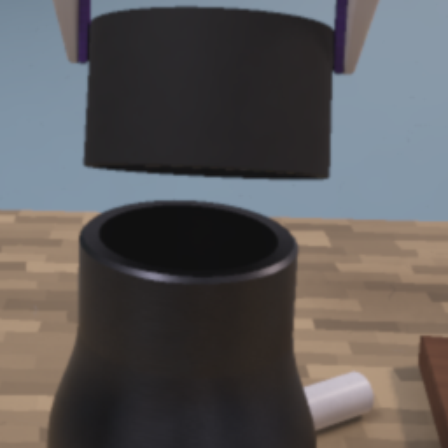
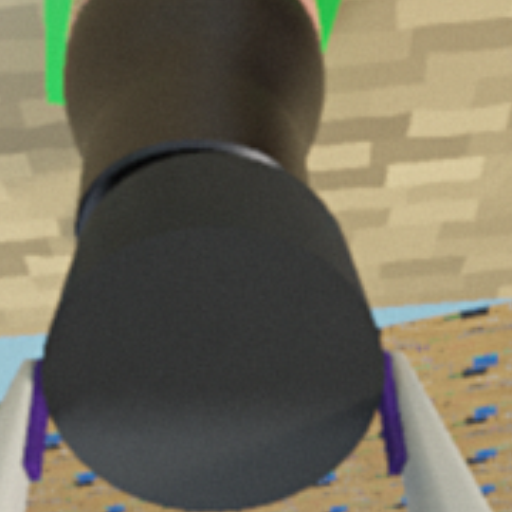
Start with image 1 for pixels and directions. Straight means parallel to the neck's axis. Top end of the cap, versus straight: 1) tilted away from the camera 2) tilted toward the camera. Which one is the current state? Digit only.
1
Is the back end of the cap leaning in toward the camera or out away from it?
away
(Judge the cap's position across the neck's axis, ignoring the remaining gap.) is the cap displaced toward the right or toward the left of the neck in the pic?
toward the right
